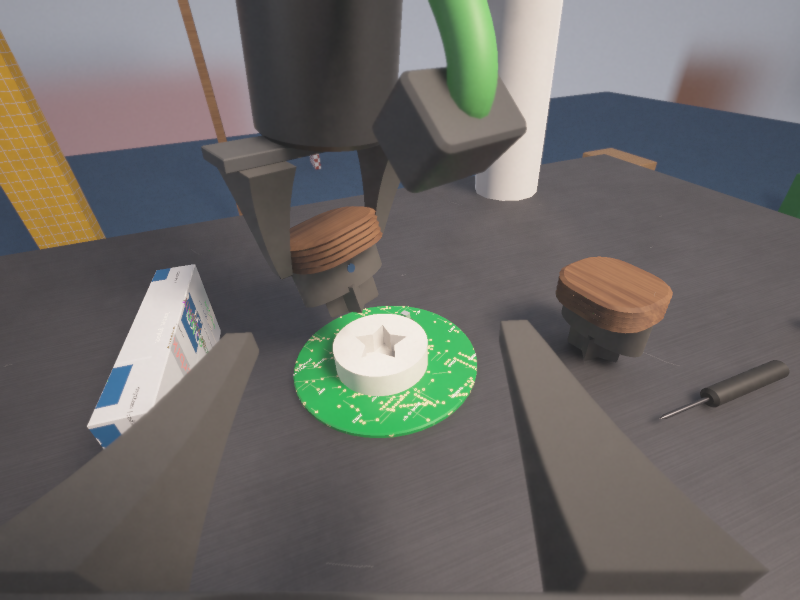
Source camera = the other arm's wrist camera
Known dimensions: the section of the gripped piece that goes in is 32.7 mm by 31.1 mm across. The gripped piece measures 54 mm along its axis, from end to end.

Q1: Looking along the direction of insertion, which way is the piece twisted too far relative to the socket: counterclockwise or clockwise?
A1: clockwise
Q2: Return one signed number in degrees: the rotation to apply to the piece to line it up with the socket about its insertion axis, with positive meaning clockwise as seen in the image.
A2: -6
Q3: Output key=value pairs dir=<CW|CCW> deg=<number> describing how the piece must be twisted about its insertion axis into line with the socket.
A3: dir=CCW deg=6
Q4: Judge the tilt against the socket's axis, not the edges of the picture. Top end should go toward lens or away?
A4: toward
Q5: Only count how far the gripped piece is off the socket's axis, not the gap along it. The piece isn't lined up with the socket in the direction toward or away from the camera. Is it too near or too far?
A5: Too far
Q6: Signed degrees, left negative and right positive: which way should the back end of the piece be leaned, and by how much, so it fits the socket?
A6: +12°
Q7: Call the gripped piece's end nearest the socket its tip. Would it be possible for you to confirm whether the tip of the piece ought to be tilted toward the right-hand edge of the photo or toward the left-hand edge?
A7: It ought to be tilted toward the left-hand edge.
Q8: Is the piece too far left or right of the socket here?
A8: left
